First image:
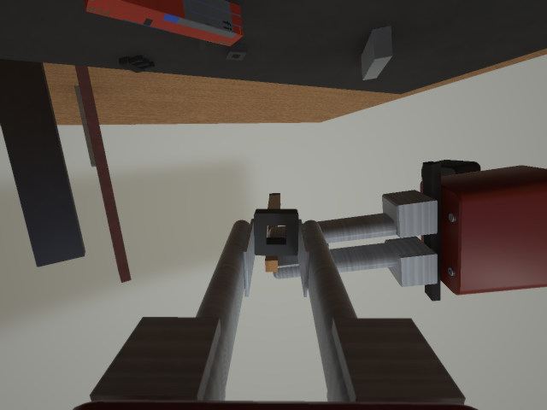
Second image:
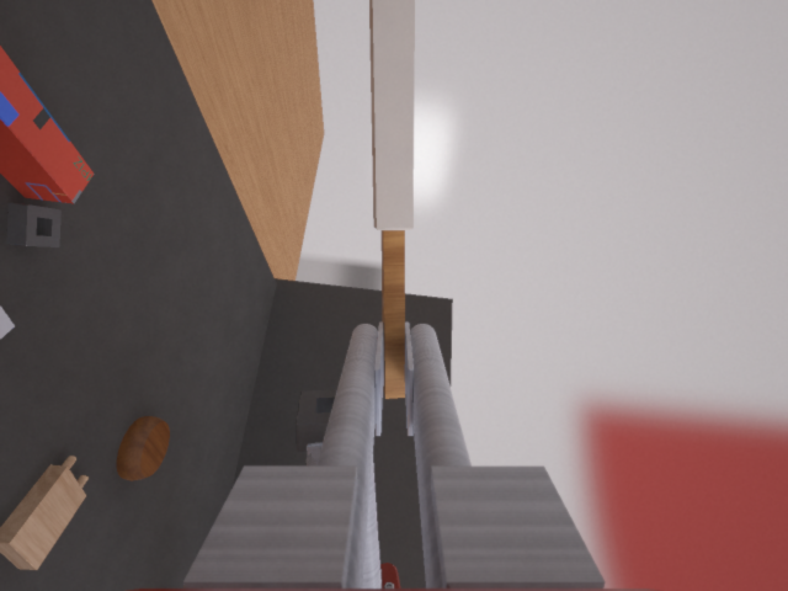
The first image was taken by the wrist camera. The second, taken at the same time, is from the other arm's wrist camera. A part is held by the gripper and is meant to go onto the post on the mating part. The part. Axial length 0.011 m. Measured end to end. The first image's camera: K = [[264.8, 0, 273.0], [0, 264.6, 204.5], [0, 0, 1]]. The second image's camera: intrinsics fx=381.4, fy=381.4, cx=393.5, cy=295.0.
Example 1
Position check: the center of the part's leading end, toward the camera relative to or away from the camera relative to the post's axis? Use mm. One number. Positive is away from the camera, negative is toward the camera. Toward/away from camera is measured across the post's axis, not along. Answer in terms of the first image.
-25.2

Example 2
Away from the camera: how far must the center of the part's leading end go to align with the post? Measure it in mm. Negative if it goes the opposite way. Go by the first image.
25.2

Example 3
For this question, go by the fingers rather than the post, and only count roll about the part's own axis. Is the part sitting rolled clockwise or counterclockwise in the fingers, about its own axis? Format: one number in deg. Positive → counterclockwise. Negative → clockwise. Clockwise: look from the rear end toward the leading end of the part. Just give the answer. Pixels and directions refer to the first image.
0
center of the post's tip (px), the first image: (271, 266)
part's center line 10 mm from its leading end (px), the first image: (276, 234)
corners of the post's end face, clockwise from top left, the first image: (264, 260), (277, 260), (277, 271), (265, 272)
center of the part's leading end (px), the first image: (276, 228)
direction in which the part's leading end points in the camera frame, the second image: [0.04, -0.97, -0.24]

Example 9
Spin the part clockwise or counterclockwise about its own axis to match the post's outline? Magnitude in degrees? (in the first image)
1 degree counterclockwise

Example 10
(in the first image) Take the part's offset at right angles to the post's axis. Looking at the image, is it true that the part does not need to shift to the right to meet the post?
Yes

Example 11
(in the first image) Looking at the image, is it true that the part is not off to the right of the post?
No
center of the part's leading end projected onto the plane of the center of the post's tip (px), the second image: (330, 402)
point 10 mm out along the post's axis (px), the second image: (394, 415)
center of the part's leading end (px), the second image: (330, 404)

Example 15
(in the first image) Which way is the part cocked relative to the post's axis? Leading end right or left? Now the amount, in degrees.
1 degree right
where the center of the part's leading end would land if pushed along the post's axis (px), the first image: (276, 228)
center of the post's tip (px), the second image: (394, 393)
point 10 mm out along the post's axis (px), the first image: (271, 274)
